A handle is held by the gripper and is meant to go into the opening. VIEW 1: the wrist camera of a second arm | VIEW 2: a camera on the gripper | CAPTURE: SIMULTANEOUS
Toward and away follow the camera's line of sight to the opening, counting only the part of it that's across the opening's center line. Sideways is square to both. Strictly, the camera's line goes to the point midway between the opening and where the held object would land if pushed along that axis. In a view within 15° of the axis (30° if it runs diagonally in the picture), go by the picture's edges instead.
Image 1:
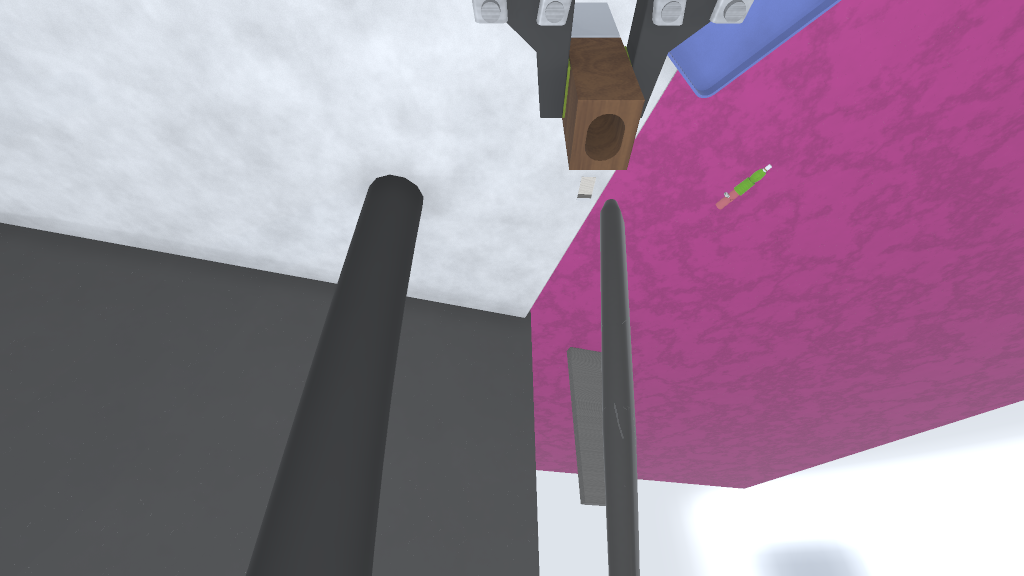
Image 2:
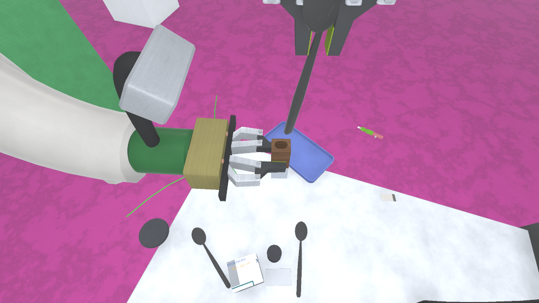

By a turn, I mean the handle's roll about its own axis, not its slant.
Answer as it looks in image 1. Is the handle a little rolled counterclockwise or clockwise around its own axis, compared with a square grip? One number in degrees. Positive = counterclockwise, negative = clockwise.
23
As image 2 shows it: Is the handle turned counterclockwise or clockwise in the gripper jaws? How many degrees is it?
23 degrees counterclockwise
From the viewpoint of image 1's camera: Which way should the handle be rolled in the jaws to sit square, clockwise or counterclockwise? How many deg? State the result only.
23 degrees clockwise
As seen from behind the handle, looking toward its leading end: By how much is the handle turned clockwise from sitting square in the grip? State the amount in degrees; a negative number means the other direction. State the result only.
-23
